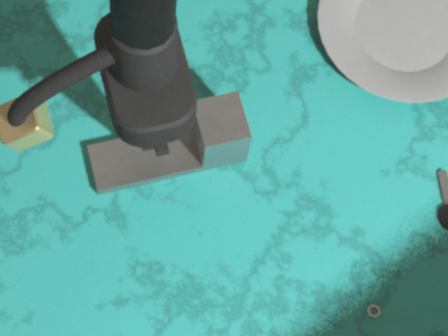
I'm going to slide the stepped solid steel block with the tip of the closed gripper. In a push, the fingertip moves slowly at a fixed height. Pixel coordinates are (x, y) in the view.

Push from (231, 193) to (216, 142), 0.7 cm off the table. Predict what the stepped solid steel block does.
It slides, and turns counterclockwise by about 20° (seen from above).
